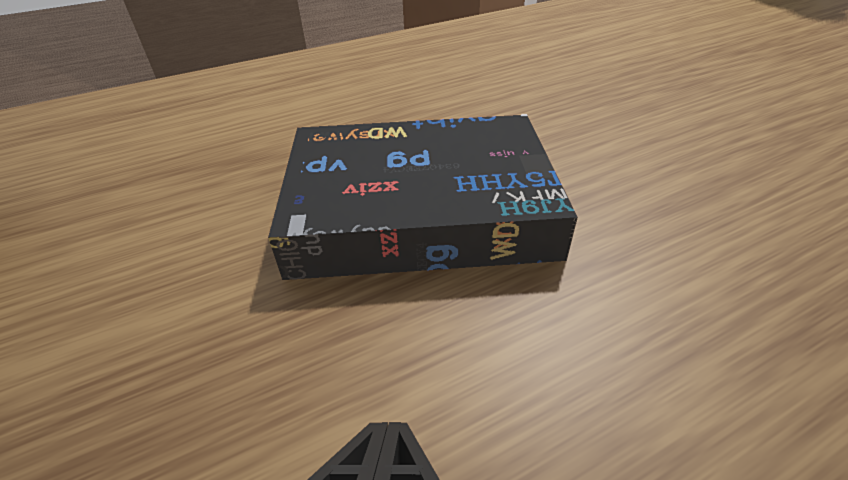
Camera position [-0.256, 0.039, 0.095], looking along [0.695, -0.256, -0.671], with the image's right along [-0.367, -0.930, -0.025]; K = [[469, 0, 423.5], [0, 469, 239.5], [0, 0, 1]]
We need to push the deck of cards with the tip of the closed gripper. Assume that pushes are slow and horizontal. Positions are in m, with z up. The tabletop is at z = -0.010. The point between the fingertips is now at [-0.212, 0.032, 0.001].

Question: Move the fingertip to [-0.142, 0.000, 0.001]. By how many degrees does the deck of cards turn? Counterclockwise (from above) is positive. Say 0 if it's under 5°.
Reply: 0
